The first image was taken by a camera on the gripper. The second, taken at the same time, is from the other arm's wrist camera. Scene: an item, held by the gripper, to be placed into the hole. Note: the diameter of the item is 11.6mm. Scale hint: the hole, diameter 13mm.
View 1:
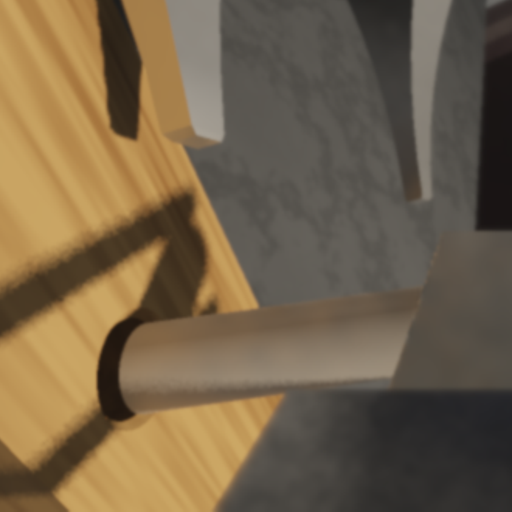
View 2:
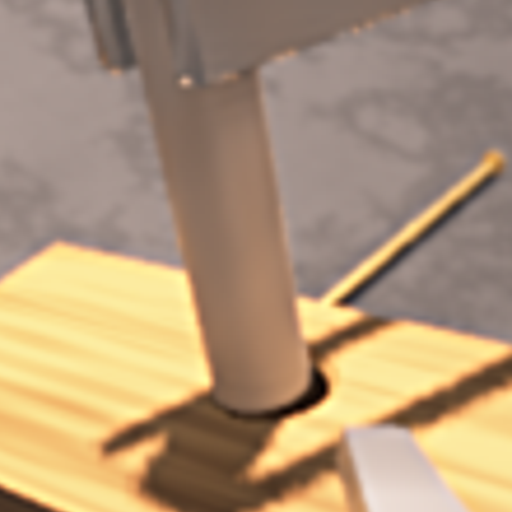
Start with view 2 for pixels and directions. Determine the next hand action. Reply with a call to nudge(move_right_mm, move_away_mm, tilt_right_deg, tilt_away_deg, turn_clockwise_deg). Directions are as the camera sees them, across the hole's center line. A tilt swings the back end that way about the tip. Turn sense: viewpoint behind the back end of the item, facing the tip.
nudge(1.5, -0.2, 2, 1, 0)
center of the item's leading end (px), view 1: [147, 367]
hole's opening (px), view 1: [137, 367]
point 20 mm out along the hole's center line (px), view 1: [288, 349]
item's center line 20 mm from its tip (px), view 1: [297, 346]
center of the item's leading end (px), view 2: [260, 381]
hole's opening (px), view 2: [273, 383]
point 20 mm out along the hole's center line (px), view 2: [250, 229]
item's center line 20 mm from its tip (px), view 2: [230, 231]
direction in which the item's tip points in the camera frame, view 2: [0.25, 0.78, 0.58]
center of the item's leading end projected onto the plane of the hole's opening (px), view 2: [261, 384]
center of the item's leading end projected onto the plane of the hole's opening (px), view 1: [144, 367]

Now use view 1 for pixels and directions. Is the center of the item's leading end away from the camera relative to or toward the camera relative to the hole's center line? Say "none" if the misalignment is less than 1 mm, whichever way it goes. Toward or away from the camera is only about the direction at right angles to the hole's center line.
away

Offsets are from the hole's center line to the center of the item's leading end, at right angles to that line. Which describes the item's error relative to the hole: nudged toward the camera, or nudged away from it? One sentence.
It's nudged away from the camera.
